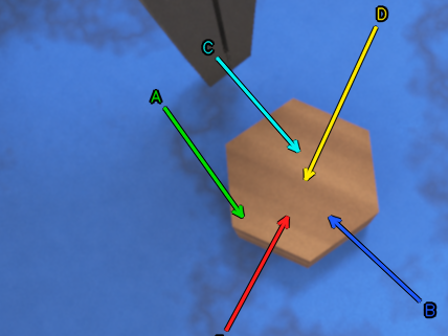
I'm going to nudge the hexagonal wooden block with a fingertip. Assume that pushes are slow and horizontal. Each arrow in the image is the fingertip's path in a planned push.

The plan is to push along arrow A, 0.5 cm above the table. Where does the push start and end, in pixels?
From [165, 108] to [241, 216]

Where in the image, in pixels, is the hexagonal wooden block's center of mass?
[300, 186]

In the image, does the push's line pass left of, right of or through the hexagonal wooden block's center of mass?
Left of it

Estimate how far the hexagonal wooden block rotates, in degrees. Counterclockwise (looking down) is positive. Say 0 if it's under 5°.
28
